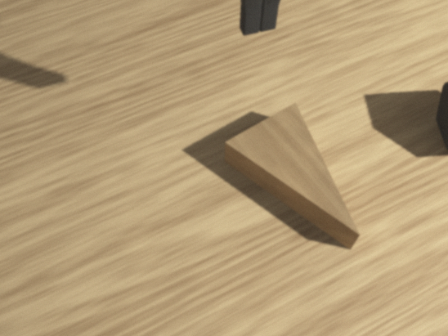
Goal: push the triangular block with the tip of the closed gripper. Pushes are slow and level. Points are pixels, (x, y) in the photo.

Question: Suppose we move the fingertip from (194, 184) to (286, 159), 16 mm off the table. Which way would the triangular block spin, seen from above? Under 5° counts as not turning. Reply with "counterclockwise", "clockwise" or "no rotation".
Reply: clockwise
